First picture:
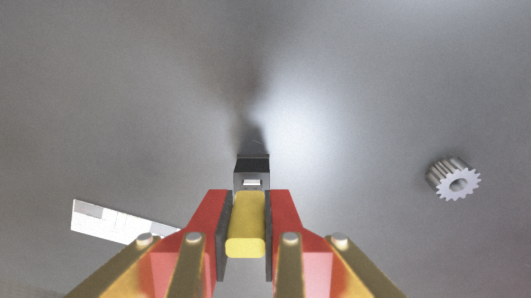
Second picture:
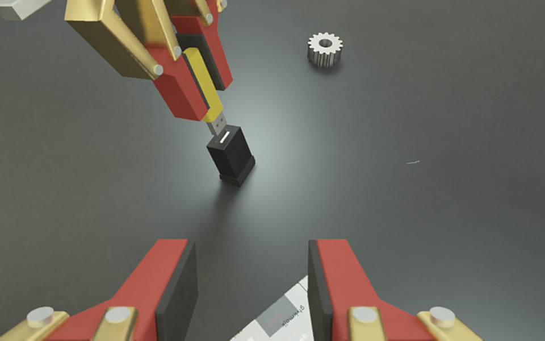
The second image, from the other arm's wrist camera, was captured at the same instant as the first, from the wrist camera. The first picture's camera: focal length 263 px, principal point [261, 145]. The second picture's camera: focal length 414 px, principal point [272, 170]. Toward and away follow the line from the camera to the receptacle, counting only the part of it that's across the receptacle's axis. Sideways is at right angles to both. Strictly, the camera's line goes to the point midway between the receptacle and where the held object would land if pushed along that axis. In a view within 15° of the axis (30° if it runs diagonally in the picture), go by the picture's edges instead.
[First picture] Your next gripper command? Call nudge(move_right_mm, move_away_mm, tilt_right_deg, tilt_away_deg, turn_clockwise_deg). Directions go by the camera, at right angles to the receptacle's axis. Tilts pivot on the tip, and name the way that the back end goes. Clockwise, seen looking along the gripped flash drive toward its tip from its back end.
nudge(0.2, 0.0, 0, 0, 0)
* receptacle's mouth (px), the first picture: [251, 183]
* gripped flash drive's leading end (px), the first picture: [251, 188]
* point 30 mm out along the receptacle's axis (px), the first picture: [249, 208]
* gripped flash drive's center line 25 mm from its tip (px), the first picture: [248, 210]
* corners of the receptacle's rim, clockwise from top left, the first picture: [240, 179], [262, 179], [262, 187], [241, 187]
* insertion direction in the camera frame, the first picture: [0.00, -0.26, 0.97]
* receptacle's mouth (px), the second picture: [223, 136]
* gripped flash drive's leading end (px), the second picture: [219, 129]
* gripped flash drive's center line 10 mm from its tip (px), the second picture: [214, 116]
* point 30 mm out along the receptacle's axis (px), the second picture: [206, 98]
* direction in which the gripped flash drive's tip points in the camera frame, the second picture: [0.24, 0.66, 0.71]
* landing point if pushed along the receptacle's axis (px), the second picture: [222, 136]
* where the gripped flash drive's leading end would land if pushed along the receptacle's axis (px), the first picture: [251, 183]
